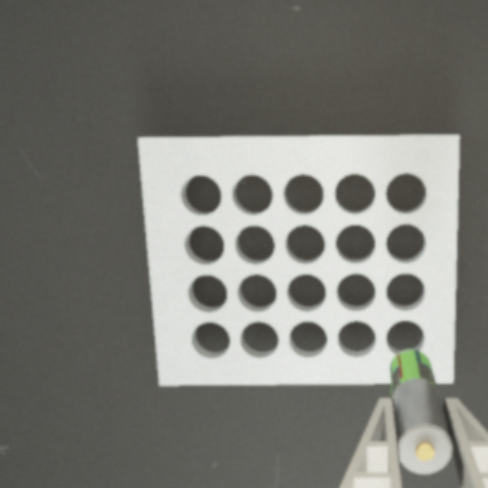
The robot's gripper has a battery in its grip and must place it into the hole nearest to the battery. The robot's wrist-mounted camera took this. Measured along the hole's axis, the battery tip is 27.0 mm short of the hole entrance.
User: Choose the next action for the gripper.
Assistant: It's lined up and straight, so push it straight in.
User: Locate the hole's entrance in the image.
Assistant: (405,338)
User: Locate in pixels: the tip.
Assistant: (410,368)
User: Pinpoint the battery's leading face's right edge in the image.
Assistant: (431,365)
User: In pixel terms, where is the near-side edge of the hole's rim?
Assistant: (402,320)
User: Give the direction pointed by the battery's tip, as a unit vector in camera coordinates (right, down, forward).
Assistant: [0.00, -0.21, 0.98]
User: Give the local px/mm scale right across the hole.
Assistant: 2.6
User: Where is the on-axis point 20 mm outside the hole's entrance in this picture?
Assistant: (409,360)
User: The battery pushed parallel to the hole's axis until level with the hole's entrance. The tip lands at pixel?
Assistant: (405,338)
